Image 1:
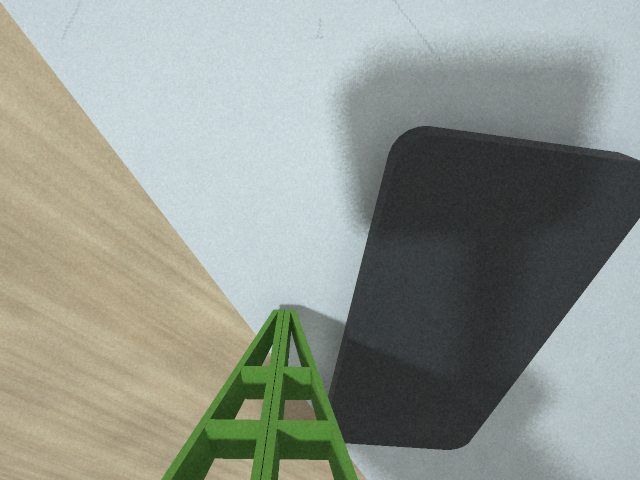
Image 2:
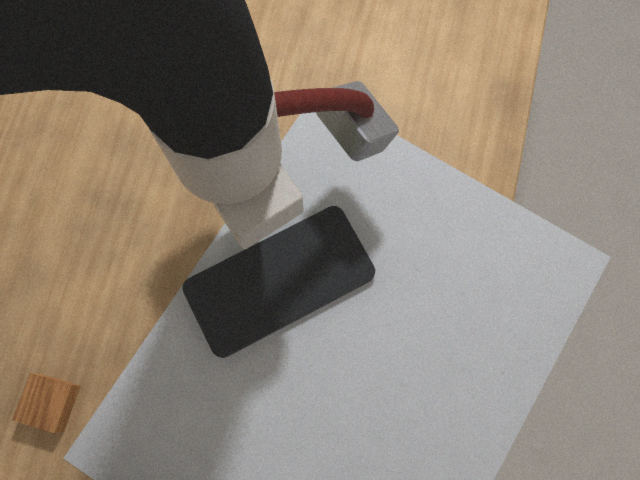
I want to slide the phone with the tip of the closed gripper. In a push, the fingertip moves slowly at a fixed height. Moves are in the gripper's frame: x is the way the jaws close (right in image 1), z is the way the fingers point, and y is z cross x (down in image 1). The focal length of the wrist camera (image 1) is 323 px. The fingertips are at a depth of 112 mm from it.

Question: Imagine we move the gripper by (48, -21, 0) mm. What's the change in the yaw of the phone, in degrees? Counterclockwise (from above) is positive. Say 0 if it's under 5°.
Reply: -22

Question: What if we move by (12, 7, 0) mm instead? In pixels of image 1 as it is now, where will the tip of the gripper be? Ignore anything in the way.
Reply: (320, 333)

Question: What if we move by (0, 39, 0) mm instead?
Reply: (288, 386)

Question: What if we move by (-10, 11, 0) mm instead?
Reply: (259, 340)
